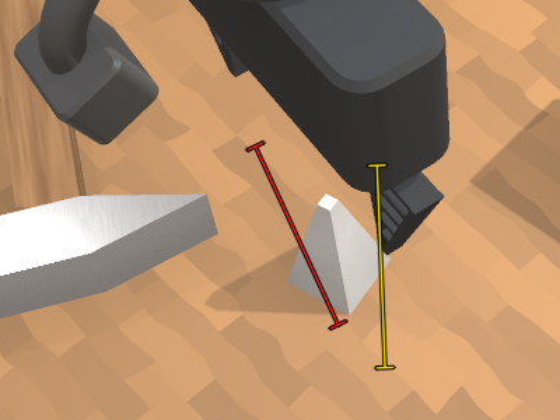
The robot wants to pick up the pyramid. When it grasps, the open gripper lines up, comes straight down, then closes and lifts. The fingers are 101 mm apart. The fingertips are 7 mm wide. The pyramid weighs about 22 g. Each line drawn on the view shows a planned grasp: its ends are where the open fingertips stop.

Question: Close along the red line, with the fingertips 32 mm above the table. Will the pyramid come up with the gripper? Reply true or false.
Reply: false
